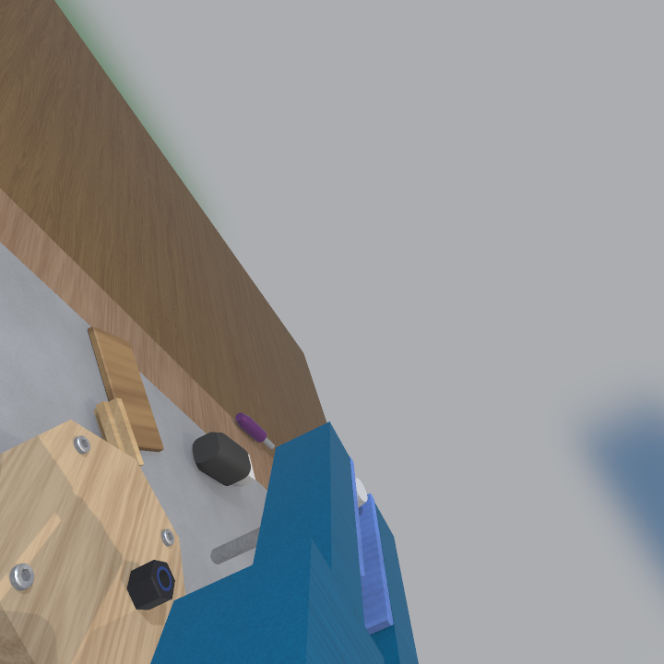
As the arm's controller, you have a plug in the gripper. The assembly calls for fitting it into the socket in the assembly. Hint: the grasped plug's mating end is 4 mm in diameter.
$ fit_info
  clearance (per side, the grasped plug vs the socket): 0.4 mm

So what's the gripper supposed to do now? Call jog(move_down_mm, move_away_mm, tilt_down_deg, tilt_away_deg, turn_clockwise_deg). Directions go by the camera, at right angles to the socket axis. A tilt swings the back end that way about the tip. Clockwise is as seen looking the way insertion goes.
jog(-0.6, 0.8, -1, 11, 0)

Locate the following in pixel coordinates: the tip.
[214, 557]

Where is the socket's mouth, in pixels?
[164, 578]

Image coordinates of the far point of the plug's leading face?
[217, 556]

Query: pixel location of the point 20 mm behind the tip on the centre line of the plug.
[278, 527]

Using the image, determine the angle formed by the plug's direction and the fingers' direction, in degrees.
82

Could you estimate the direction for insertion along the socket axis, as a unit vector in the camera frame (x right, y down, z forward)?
[-0.89, 0.45, 0.08]

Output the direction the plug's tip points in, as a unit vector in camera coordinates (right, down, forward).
[-0.84, 0.47, 0.26]

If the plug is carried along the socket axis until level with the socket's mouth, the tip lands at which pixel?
[163, 581]

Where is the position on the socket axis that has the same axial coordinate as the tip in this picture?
[214, 554]
